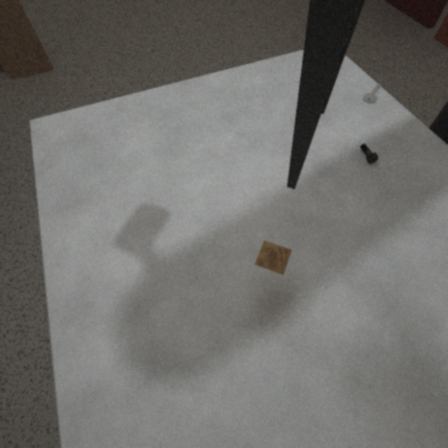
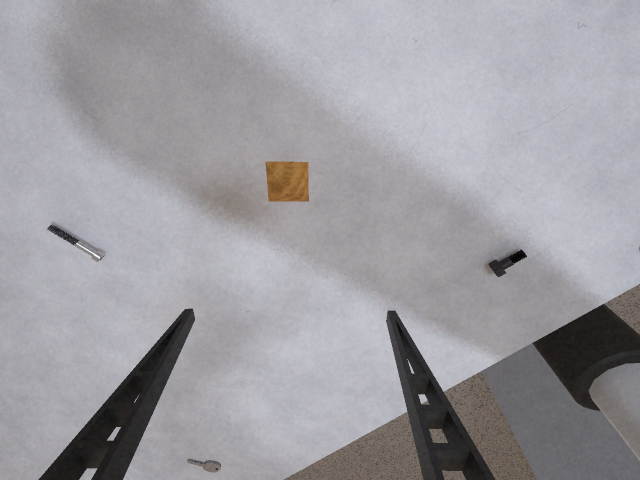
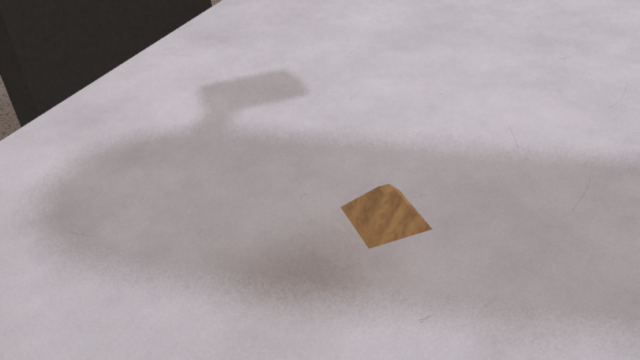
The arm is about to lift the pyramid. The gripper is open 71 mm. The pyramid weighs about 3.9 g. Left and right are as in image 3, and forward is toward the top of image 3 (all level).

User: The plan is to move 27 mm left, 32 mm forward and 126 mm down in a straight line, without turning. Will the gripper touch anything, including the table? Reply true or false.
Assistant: false
